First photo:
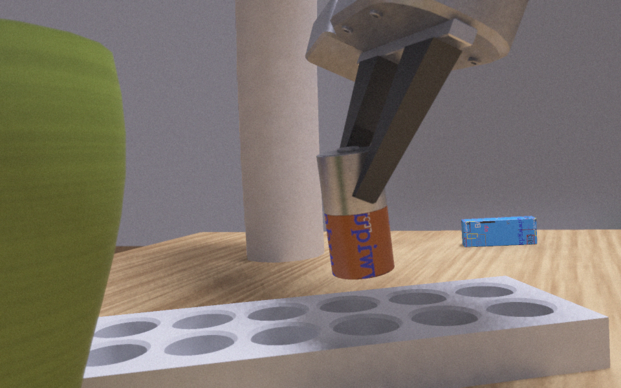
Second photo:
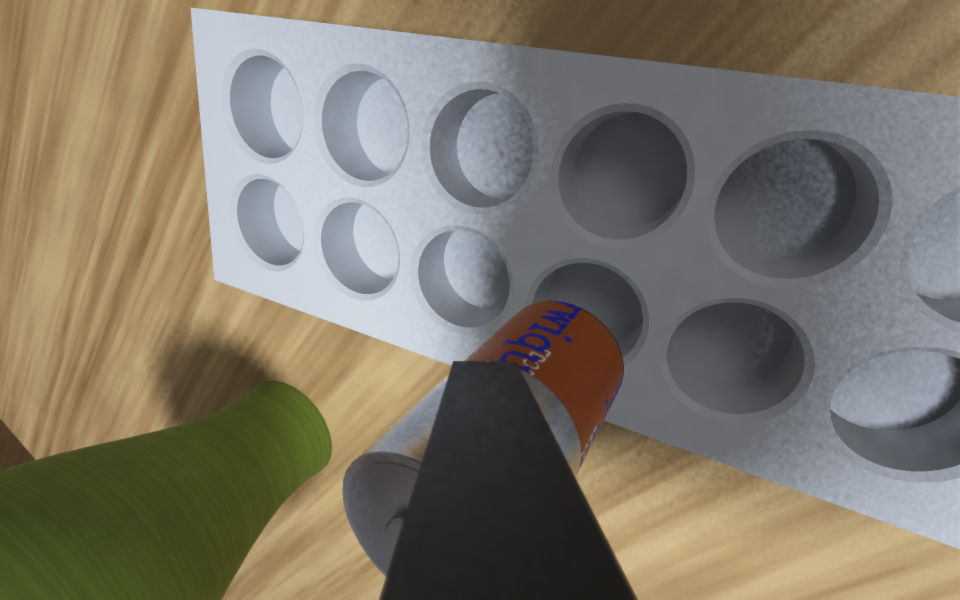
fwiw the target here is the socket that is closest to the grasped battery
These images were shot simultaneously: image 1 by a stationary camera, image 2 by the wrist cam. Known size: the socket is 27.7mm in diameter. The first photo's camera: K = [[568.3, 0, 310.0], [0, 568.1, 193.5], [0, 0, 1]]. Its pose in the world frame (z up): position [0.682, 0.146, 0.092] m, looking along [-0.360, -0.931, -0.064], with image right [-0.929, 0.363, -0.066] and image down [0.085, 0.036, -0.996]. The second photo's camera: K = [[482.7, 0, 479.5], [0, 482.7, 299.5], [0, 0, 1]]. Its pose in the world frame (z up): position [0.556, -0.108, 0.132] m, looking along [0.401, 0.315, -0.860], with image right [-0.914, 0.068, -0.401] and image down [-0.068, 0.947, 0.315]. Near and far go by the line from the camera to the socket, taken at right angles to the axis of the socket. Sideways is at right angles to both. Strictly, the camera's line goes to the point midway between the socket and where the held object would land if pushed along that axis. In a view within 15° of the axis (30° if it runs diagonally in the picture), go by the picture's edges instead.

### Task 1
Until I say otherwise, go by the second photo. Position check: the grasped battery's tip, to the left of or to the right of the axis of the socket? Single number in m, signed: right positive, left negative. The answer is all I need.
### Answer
0.0004

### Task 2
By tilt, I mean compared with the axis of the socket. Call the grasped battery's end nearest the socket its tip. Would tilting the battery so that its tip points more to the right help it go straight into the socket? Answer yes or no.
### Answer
no

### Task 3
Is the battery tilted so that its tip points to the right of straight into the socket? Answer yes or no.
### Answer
yes

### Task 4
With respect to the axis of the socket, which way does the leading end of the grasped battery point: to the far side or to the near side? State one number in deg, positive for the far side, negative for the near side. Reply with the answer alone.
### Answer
-6

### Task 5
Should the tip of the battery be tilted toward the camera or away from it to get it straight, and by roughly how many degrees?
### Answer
Away from the camera, 6°
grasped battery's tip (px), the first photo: (363, 270)
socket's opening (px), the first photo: (365, 323)
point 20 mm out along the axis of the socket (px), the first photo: (362, 276)
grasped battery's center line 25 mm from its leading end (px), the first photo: (355, 211)
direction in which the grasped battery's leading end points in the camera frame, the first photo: [0.14, 0.98, 0.15]
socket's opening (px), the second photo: (583, 318)
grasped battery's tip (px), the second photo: (560, 358)
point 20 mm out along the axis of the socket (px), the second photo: (563, 351)
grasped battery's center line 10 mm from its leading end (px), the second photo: (542, 382)
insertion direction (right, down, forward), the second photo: [0.40, -0.32, 0.86]
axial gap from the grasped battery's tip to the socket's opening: 0.0228 m
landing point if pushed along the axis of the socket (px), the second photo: (584, 319)
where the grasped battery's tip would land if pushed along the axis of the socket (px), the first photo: (366, 323)

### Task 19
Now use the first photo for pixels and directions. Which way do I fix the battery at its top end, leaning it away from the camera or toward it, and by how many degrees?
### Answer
Away from the camera, 5°

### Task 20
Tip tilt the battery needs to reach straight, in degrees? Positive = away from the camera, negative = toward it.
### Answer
-5°
